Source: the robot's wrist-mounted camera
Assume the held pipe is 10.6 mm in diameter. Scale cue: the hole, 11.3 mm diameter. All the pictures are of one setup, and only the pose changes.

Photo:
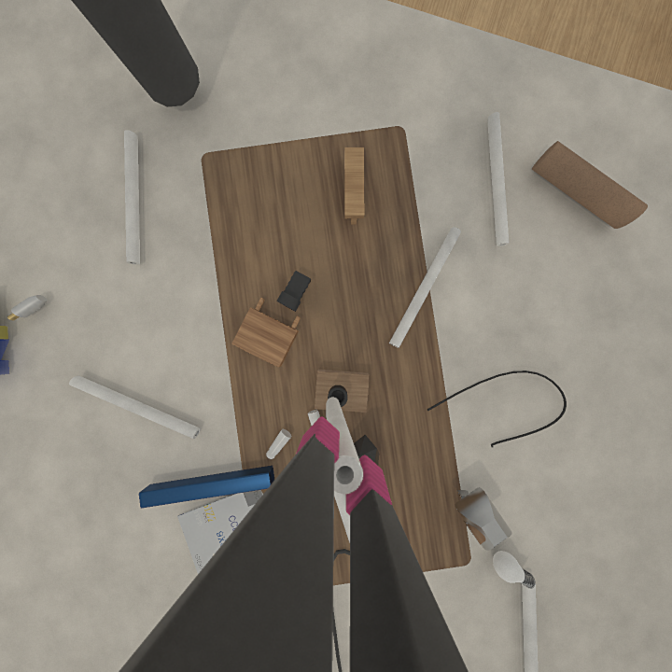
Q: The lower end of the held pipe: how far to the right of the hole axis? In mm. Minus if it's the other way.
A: -4

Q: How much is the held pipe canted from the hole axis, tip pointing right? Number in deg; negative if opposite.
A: -3.0

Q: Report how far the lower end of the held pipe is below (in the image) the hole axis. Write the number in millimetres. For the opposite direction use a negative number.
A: 1
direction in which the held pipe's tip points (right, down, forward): [-0.05, 0.12, 0.99]

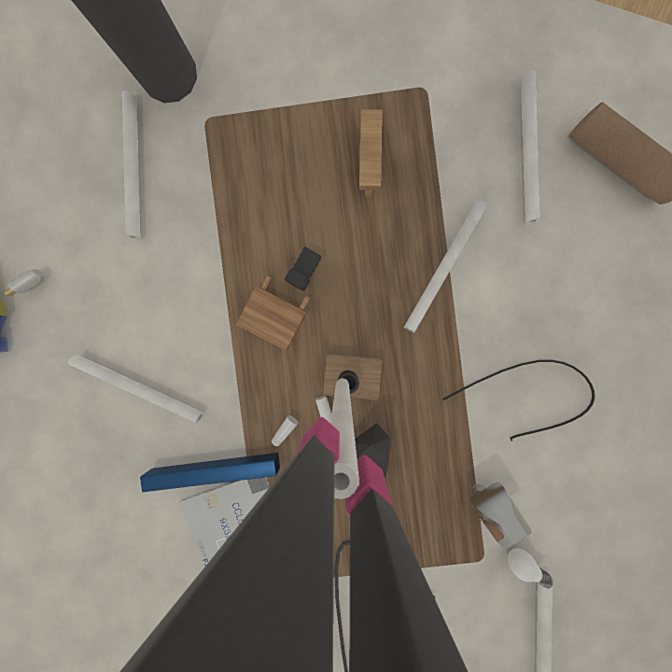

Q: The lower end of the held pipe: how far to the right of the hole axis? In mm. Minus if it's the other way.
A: -5

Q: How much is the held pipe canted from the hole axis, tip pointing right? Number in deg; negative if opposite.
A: -0.1

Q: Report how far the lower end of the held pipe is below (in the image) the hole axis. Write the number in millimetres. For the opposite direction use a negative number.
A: 1
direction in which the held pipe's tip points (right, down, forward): [0.02, -0.01, 1.00]

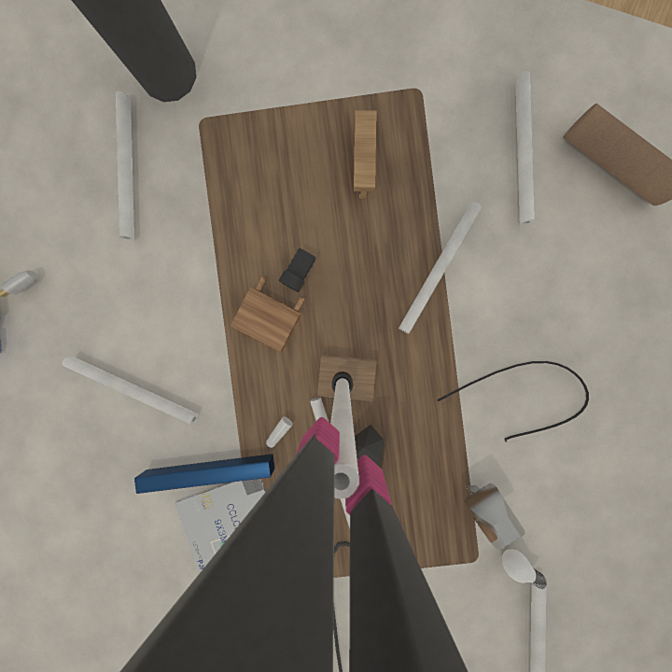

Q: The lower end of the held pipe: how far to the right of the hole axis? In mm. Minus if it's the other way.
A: 0

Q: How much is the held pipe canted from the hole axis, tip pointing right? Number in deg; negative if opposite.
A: 0.0

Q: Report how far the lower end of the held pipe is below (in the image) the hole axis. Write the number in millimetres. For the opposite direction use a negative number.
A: 0
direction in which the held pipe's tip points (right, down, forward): [0.02, -0.01, 1.00]

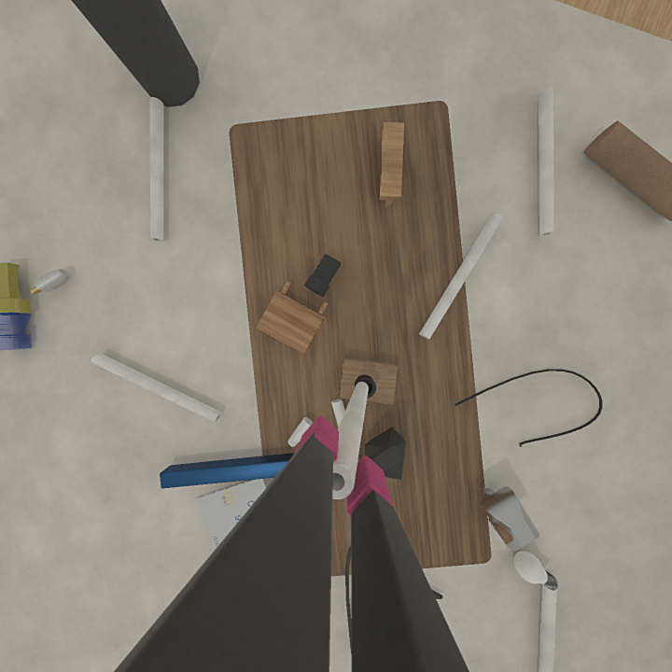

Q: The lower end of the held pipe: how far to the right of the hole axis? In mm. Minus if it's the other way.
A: -4

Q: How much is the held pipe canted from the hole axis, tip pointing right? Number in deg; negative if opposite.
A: 7.7

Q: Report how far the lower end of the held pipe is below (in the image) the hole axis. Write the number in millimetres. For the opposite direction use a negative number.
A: -1
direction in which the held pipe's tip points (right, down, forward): [0.15, 0.01, 0.99]

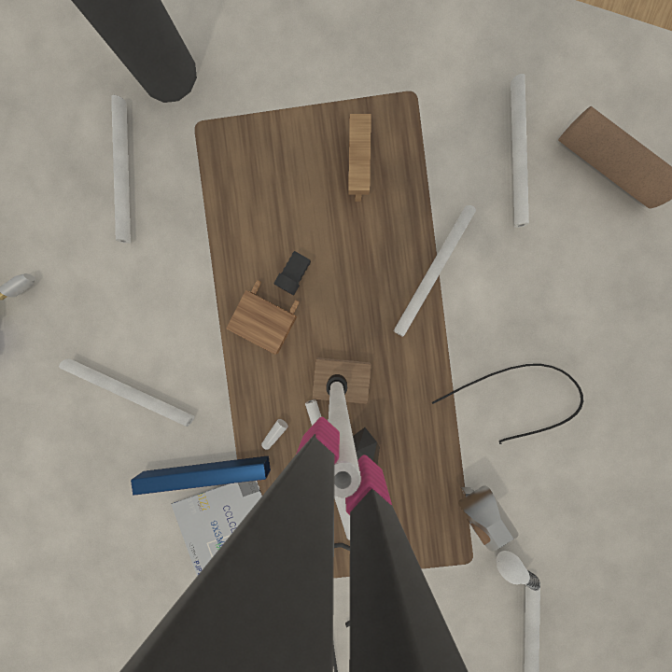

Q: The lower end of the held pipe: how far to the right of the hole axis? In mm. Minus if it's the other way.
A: 0

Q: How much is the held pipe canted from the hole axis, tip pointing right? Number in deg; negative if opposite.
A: -2.4

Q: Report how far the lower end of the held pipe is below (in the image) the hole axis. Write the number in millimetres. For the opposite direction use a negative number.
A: 0
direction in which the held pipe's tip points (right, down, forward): [-0.02, 0.01, 1.00]
